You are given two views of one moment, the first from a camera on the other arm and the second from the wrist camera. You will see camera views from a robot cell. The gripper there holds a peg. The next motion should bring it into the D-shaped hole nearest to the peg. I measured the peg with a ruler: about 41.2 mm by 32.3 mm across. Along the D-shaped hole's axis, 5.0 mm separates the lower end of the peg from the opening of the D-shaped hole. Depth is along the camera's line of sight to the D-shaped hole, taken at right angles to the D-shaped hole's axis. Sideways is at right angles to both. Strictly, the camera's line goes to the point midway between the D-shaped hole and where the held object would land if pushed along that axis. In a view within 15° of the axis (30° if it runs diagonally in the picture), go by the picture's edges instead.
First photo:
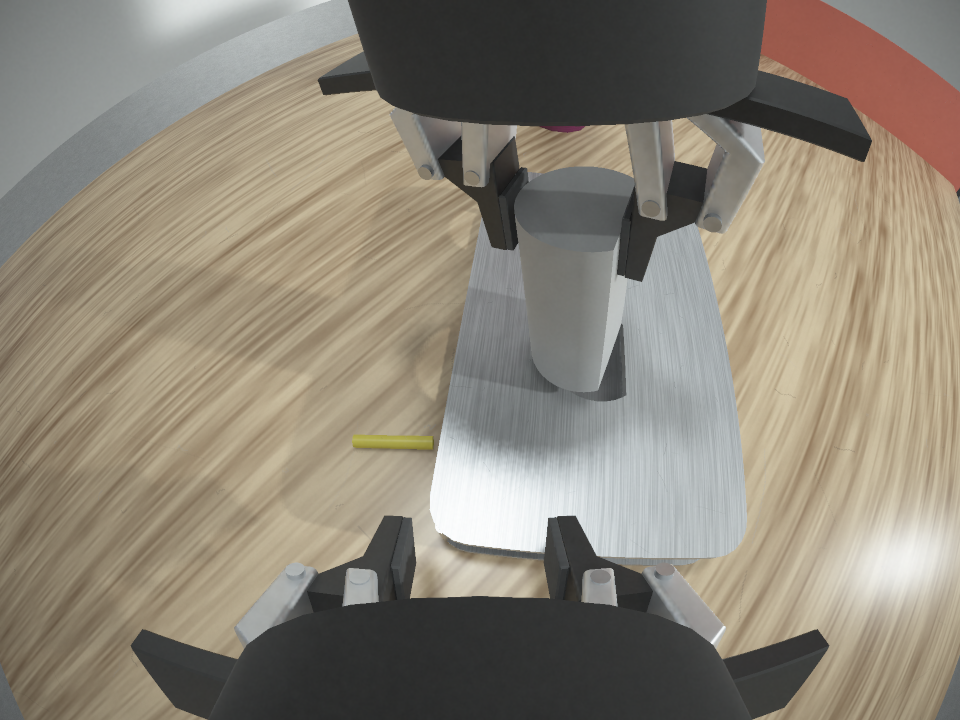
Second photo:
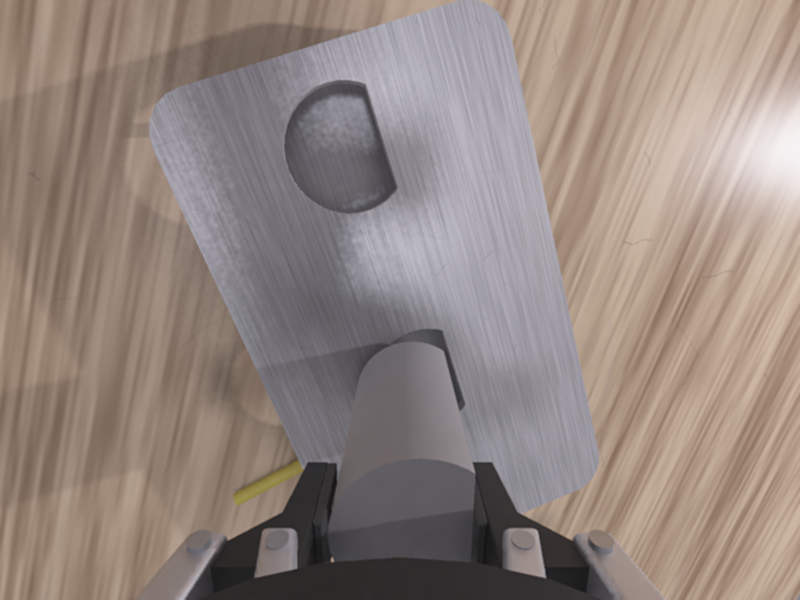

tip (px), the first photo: (582, 347)
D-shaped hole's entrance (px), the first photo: (596, 355)
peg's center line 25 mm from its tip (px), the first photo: (584, 306)
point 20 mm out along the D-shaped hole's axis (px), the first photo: (608, 327)
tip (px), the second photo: (411, 392)
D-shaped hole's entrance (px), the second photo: (425, 379)
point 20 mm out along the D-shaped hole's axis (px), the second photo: (438, 404)
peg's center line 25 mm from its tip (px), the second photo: (413, 428)
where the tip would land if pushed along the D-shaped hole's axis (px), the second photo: (409, 386)
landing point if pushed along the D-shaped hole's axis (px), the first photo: (579, 353)
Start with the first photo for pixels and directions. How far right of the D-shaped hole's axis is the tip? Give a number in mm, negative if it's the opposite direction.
-6.6
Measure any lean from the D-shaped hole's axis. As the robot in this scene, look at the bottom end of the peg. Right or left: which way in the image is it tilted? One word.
right
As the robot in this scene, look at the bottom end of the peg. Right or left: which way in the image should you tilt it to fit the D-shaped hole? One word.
left
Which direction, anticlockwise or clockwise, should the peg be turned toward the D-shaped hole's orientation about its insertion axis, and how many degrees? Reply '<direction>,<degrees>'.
anticlockwise,18
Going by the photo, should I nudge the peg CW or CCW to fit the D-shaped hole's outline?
Nudge it 18° CCW.
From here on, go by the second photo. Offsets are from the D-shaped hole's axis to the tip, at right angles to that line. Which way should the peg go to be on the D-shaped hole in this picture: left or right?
right
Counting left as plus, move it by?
-7.1 mm
